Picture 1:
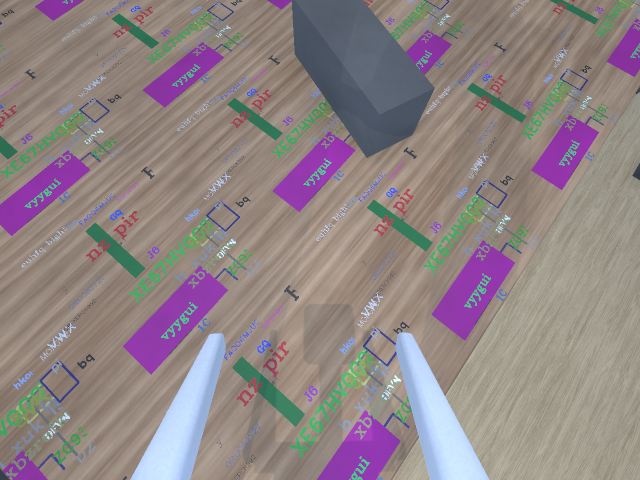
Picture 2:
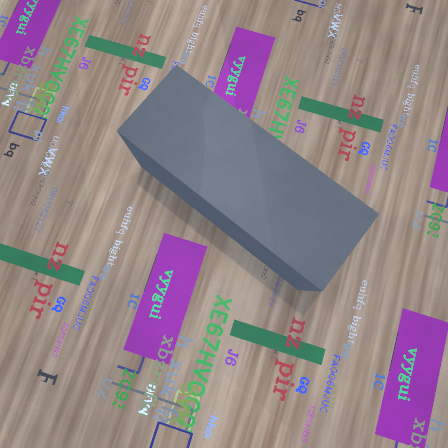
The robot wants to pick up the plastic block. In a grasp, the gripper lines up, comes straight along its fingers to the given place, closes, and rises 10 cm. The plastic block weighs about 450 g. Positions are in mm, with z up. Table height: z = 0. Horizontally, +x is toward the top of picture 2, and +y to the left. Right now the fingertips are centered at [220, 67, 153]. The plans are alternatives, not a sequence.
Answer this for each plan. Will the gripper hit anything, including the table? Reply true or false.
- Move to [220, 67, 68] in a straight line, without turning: false
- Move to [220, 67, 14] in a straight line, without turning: false
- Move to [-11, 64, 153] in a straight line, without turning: false
